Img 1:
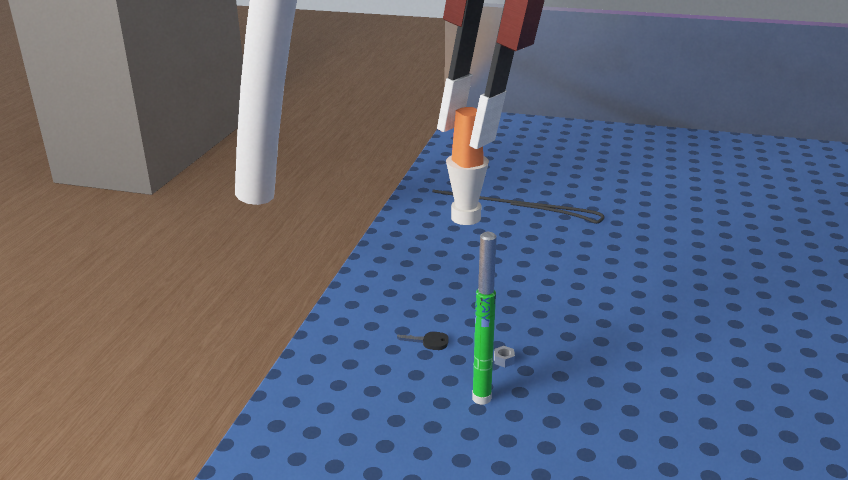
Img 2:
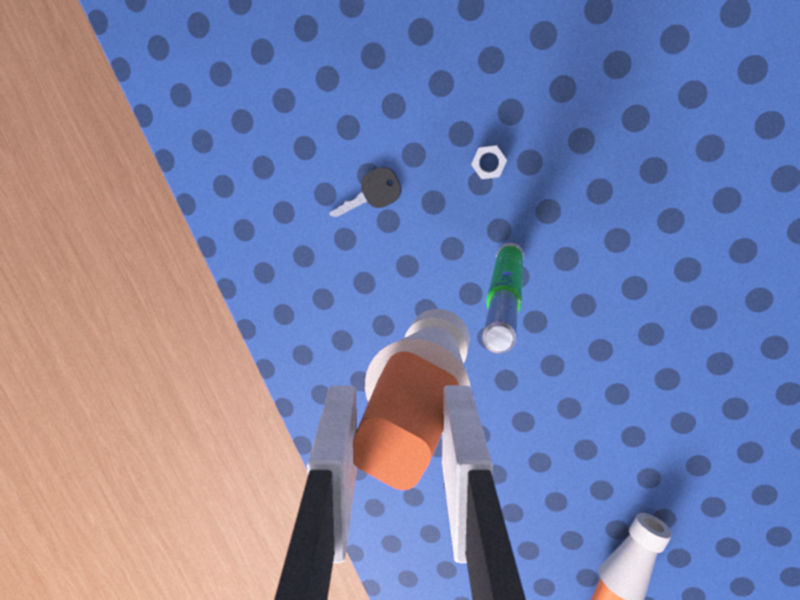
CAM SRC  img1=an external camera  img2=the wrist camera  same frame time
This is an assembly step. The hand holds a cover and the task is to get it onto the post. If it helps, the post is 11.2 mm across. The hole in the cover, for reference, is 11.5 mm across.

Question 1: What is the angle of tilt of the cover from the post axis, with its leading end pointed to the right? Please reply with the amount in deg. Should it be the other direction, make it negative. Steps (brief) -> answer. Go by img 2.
Leading end at (439, 338)
50 mm back along its center line: (412, 400)
If it were straight, that would be at (412, 401)
The difference has a component of 0.5 px to the left
At about 3.92 px/mm, that's 0.5 / 3.92 = 0.1 mm
Its back end leans asin(0.1 / 50) = 0° that way
=> 0
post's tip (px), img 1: (488, 234)
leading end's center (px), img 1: (466, 218)
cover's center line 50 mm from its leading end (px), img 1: (467, 151)
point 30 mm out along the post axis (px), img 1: (489, 194)
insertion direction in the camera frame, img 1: [0.00, 0.87, 0.49]
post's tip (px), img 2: (499, 338)
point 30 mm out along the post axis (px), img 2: (494, 372)
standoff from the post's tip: 5.8 mm
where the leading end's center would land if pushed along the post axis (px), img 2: (441, 332)
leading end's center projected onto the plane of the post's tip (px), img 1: (465, 225)
